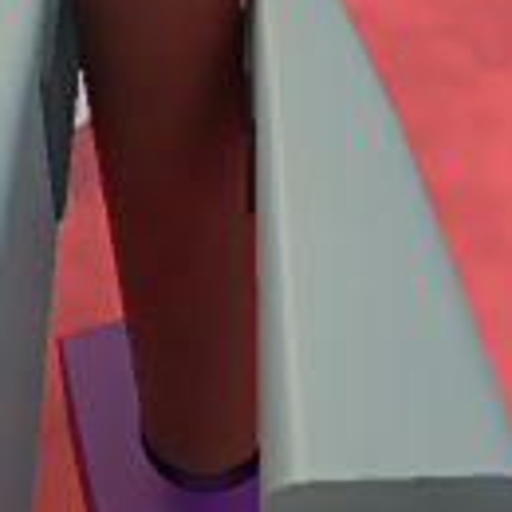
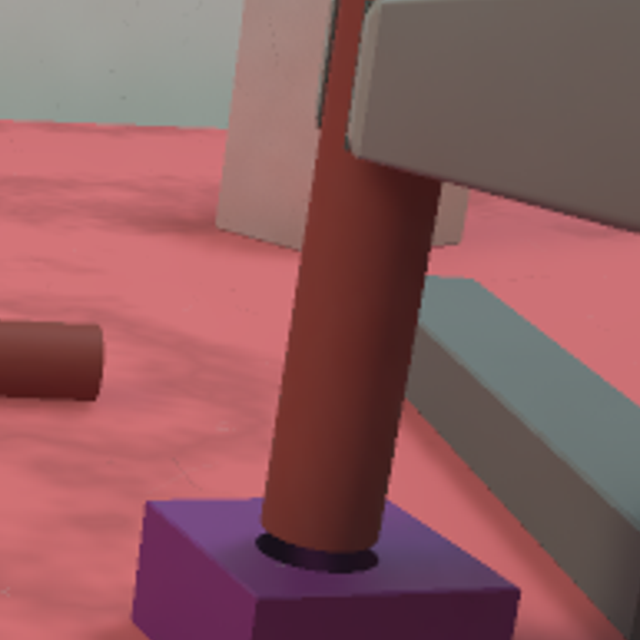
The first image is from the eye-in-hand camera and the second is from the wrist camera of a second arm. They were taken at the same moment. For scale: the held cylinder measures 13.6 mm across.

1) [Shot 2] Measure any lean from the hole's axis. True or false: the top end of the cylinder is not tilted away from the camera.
True
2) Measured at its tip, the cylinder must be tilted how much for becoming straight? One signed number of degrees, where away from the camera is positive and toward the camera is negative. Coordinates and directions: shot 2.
-2.9°
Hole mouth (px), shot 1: (210, 420)
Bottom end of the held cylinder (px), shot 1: (210, 403)
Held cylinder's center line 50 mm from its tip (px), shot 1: (163, 46)
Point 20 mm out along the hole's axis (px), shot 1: (205, 295)
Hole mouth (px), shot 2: (316, 550)
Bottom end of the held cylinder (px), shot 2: (319, 528)
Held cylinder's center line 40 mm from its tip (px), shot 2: (374, 194)
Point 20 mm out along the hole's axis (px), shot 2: (341, 387)
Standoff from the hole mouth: 2.8 mm
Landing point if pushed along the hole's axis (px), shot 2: (315, 550)
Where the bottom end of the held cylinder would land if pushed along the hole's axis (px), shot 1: (210, 420)
